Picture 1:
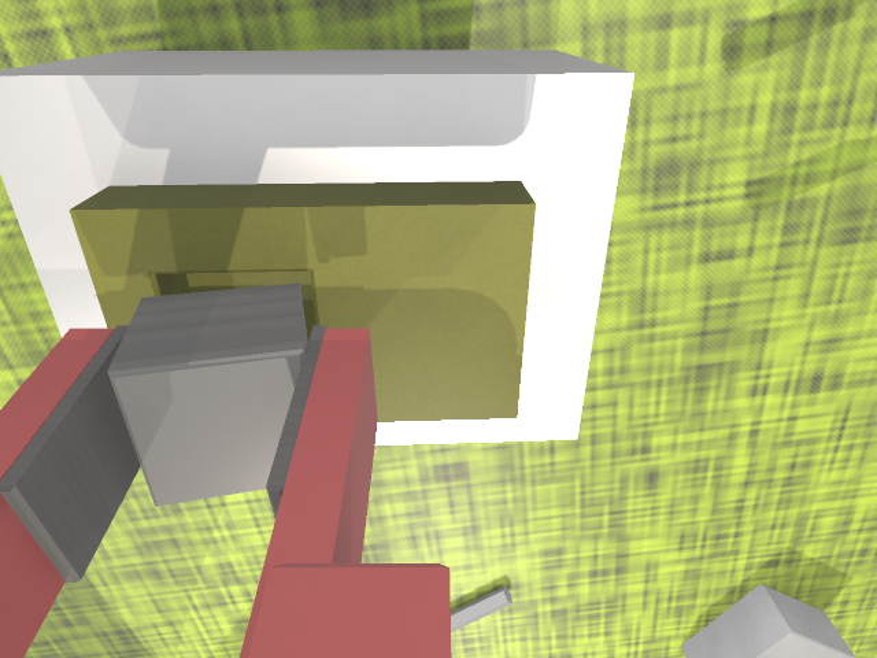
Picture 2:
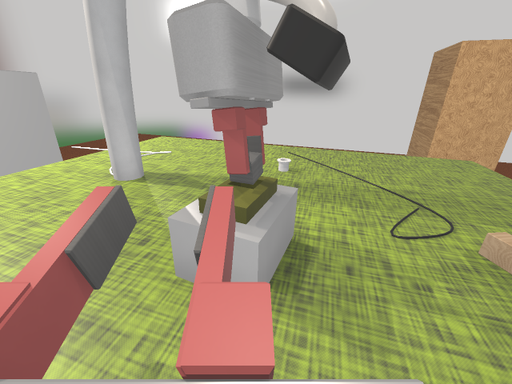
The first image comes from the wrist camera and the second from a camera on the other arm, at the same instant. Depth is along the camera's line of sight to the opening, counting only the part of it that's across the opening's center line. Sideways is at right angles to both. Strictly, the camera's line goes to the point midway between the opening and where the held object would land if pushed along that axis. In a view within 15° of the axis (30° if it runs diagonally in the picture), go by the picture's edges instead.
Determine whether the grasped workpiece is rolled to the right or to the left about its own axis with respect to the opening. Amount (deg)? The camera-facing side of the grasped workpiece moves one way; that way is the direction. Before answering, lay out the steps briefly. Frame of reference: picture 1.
Across its leading end, its midline runs from [165, 359] to [304, 343]
Matched to the opening, that would run from [165, 359] to [304, 343]
So it's rolled about 0°
Answer: 0 degrees
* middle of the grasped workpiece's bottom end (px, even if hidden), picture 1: [236, 351]
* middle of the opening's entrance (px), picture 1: [244, 340]
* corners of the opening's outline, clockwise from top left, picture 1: [153, 275], [309, 272], [324, 396], [186, 400]
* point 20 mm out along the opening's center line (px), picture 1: [211, 408]
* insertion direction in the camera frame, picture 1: [-0.05, -0.49, 0.87]
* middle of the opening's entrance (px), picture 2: [246, 181]
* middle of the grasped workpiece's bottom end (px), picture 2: [247, 177]
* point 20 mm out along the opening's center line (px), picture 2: [246, 162]
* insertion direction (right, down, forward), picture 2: [-0.02, 0.93, 0.37]
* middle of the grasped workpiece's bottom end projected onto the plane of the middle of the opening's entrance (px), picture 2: [247, 182]
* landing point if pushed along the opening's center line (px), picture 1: [243, 336]
